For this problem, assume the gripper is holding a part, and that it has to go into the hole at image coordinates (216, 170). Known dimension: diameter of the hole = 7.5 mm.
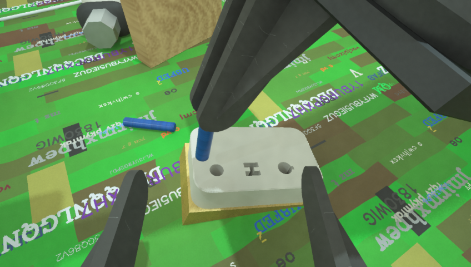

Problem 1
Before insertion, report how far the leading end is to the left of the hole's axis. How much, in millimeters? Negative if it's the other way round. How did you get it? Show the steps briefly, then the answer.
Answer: Leading end at [202, 156], hole at [216, 170]
Gap along the axis ≈ 8.6 mm
Pushed straight in, it lands at [200, 166]
Its miss has a component of 16.9 px left
Scale that way ≈ 1.92 px/mm
Offset = 16.9 / 1.92 = 8.8 mm
Final answer: 8.8

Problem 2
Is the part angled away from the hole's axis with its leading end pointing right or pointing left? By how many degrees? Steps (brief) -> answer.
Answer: Leading end at [202, 156]
10 mm back along its center line: [204, 144]
If it were straight, that would be at [204, 143]
The difference has a component of 0.2 px left
At about 2.13 px/mm, that's 0.2 / 2.13 = 0.1 mm
Its tail end leans asin(0.1 / 10) = 1° that way, so its leading end points right
Final answer: 1 degree right

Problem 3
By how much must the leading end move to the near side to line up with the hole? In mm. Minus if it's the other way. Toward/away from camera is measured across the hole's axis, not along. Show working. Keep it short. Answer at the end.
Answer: Leading end at [202, 156], hole at [216, 170]
Gap along the axis ≈ 8.6 mm
Pushed straight in, it lands at [200, 166]
Its miss has a component of 0.3 px to the far side
Scale that way ≈ 1.58 px/mm
Offset = 0.3 / 1.58 = 0.2 mm
Final answer: 0.2
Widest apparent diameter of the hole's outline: 14 px
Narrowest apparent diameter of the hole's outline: 12 px
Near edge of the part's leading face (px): [200, 161]
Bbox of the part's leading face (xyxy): [196, 151, 207, 161]
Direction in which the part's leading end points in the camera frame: [-0.19, 0.63, 0.75]
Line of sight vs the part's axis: 35 degrees
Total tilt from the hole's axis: 3 degrees
